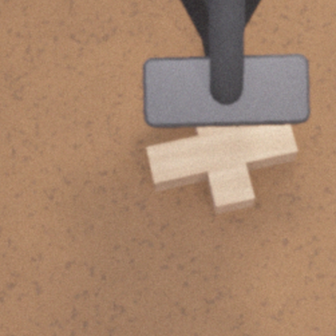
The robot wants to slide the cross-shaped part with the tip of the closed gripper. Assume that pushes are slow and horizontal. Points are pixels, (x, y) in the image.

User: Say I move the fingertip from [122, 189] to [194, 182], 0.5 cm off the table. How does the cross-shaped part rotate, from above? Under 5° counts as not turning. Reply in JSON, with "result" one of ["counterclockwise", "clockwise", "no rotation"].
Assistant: {"result": "counterclockwise"}
